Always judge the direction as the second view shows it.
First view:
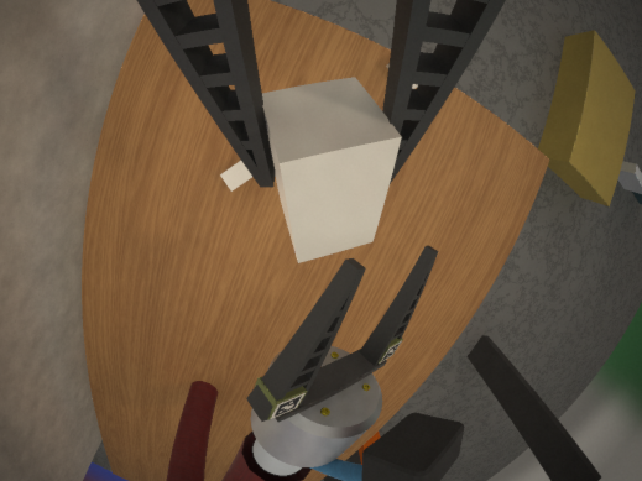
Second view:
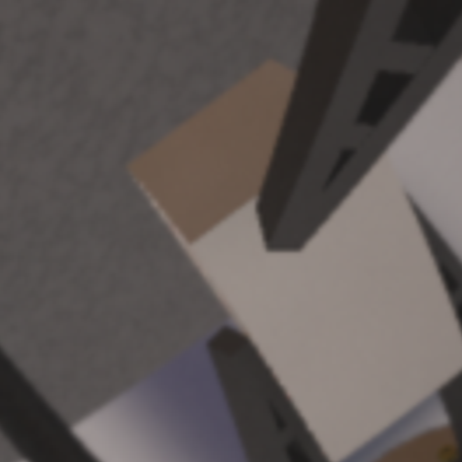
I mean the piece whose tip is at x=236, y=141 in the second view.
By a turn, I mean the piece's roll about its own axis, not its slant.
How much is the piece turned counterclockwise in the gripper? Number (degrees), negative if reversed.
-17

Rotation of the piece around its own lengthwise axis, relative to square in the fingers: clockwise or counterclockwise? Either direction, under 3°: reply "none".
Clockwise
